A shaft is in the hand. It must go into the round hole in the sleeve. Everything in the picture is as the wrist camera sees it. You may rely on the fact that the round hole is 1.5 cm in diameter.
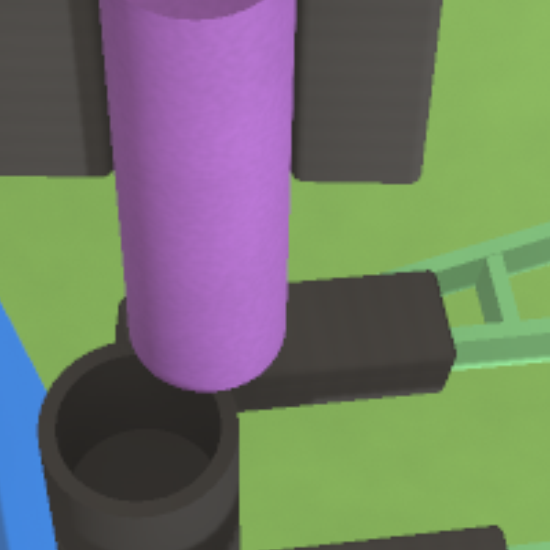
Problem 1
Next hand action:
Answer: Move the shaft 6.8 mm left and 10.4 mm closer to the camera. Then slide it straight in.
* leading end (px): [207, 322]
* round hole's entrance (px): [138, 426]
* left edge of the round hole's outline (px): [55, 431]
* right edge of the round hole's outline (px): [221, 422]
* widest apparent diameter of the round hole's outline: 166 px
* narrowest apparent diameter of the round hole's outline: 145 px
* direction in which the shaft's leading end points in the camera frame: [-0.02, 0.47, 0.88]
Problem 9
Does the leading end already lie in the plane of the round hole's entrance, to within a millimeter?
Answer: yes
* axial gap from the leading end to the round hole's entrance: 0.2 mm
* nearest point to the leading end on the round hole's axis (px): [138, 426]
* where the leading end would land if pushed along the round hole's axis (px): [207, 323]
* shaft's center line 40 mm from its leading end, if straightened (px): [199, 57]
